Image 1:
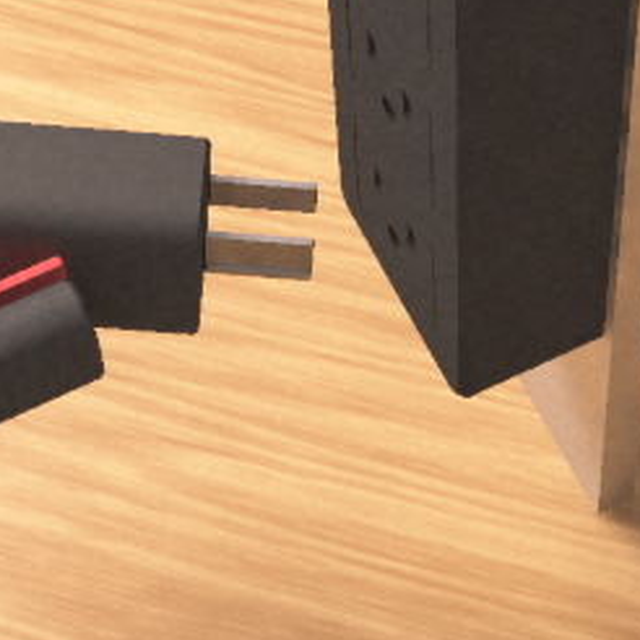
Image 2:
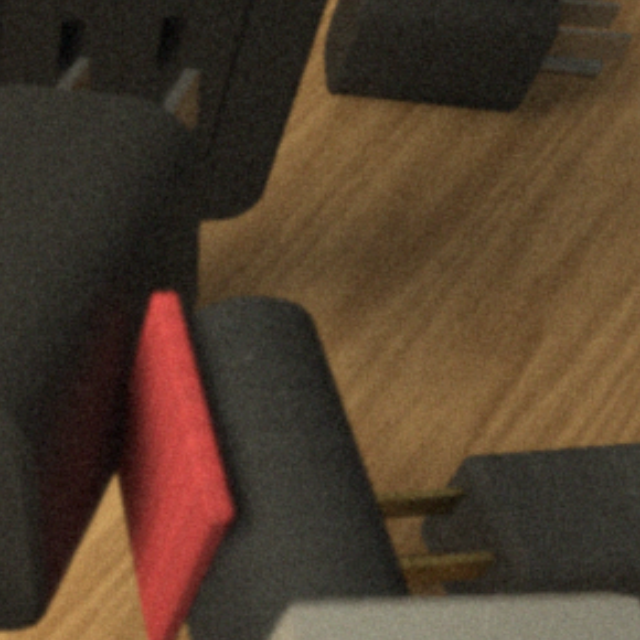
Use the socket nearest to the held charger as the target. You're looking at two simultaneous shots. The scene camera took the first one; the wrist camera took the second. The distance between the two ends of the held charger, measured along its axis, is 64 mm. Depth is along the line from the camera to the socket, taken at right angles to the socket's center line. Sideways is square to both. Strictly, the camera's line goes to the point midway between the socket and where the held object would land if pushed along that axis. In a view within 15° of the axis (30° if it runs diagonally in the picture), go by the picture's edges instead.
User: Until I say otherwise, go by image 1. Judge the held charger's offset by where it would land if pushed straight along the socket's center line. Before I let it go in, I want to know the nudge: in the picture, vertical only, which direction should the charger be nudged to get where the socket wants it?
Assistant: Down

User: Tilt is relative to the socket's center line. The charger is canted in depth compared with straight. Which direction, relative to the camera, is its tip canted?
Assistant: Toward the camera

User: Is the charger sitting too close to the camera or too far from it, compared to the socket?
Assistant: Too close

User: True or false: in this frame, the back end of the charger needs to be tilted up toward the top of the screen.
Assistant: False

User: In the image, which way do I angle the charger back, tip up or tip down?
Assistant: Tip up

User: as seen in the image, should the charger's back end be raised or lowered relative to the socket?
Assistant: it should be lowered.
